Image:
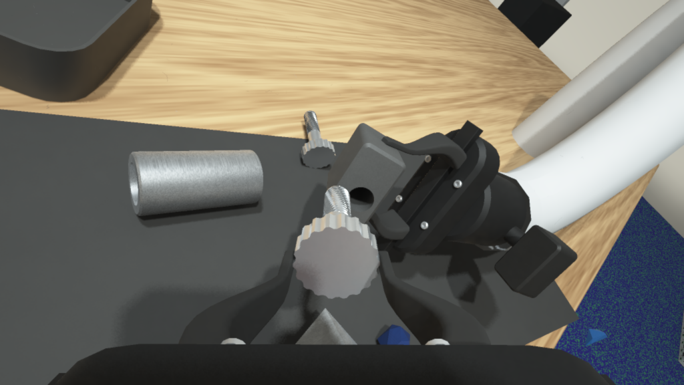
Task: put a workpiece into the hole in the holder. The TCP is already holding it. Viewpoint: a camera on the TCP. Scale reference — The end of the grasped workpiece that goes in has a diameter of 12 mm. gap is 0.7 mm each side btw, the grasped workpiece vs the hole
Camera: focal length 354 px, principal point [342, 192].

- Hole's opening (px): [360, 199]
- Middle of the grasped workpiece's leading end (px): [337, 196]
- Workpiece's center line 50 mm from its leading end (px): [336, 259]
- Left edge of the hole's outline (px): [346, 200]
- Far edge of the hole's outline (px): [361, 211]
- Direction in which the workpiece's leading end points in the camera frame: [-0.01, -0.41, 0.91]
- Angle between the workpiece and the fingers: 8 degrees
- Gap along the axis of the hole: 6.4 mm
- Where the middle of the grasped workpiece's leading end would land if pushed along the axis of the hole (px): [337, 191]

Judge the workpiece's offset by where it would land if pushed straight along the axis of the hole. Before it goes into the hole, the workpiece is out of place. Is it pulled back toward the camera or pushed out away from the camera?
Pulled back

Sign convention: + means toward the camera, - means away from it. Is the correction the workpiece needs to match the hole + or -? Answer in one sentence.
The correction is -.

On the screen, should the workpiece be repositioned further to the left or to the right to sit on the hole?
It should be repositioned further to the right.

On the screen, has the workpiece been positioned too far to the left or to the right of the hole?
It has been positioned too far to the left.
